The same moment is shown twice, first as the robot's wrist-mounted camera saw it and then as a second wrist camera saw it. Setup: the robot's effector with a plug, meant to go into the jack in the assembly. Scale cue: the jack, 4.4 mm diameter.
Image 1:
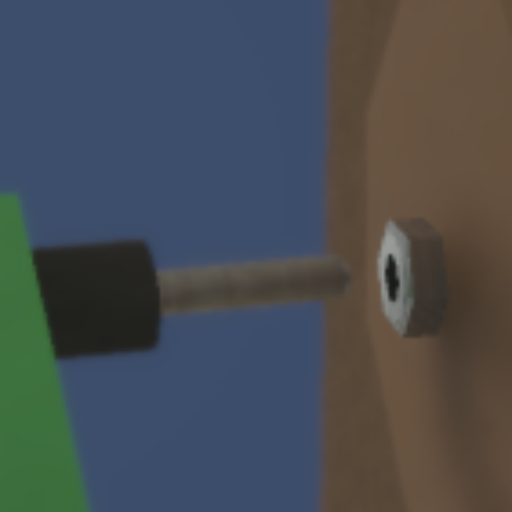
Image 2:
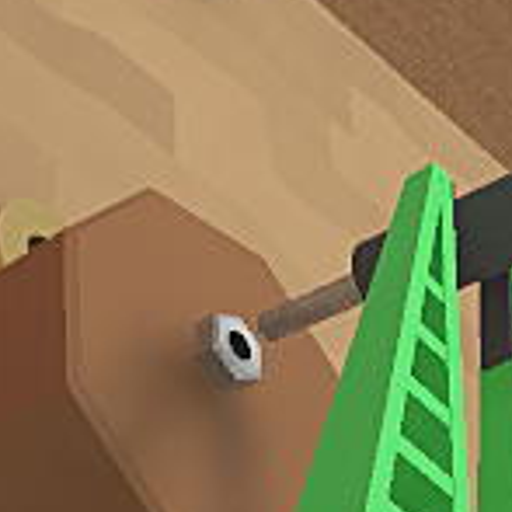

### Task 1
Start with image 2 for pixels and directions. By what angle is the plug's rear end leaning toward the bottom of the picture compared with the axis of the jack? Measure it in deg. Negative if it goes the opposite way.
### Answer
5.1
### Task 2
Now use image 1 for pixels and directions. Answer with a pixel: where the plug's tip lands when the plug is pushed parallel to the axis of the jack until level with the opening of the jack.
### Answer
(390, 274)
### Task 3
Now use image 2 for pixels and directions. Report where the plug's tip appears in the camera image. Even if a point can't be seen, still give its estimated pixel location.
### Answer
(264, 328)
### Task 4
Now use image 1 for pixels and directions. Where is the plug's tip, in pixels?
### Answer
(343, 276)
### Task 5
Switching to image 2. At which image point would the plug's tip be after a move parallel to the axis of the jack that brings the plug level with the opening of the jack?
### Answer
(240, 342)
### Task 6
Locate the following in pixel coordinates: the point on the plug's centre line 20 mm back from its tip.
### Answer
(390, 274)
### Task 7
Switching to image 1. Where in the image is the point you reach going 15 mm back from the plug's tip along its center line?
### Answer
(179, 291)
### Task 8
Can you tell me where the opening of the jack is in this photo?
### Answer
(392, 278)
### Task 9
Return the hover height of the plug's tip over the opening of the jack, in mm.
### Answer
4.1 mm
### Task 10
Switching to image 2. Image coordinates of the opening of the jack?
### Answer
(239, 345)
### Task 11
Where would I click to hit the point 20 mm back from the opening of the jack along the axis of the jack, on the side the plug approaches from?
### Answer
(363, 275)
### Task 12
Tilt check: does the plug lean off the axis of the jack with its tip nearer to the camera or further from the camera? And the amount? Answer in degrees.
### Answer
Further, 5.9°
